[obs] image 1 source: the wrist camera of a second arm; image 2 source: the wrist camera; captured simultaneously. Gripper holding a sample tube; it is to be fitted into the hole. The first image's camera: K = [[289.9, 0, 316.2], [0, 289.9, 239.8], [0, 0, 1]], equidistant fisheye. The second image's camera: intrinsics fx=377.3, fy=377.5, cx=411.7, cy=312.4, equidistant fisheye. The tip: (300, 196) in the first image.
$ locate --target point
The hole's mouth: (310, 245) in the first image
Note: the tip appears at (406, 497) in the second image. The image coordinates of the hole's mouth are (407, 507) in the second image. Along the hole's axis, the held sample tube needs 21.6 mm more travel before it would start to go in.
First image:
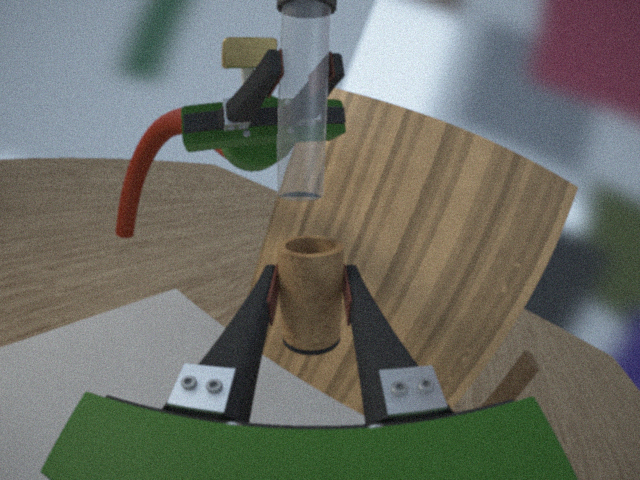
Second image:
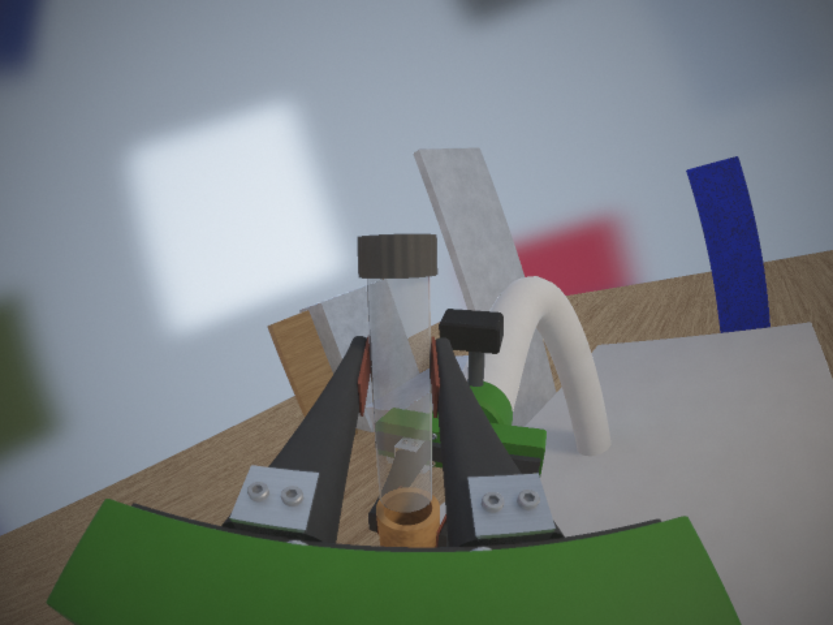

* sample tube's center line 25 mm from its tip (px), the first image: (301, 147)
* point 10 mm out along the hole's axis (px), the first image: (310, 224)
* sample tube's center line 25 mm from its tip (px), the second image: (404, 451)
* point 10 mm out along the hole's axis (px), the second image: (407, 494)
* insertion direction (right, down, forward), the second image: [0.03, 0.96, 0.27]
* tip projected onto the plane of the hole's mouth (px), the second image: (407, 528)
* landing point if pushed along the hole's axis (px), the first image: (300, 236)
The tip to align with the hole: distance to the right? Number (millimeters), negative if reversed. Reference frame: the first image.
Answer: 4.9
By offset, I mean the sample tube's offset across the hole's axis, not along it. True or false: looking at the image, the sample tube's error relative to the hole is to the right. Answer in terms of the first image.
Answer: False
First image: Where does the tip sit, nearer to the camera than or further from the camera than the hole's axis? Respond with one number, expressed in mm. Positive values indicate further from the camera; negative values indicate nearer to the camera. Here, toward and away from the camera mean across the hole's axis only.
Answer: 14.1
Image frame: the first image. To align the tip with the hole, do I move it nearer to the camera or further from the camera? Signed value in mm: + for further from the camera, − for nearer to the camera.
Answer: -14.1
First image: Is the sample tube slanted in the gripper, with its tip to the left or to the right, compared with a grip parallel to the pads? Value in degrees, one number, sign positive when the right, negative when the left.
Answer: -3
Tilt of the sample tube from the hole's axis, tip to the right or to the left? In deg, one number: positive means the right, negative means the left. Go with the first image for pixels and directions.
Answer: -2
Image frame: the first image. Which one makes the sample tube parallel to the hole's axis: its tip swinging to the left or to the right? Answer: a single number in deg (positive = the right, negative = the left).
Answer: 2
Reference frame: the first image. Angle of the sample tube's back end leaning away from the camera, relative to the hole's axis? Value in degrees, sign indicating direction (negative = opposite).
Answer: -6
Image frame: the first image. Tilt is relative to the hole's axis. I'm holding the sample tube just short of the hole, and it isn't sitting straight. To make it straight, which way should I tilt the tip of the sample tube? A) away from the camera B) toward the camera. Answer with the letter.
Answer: B
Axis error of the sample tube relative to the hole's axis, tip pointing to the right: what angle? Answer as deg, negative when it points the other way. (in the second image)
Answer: 0
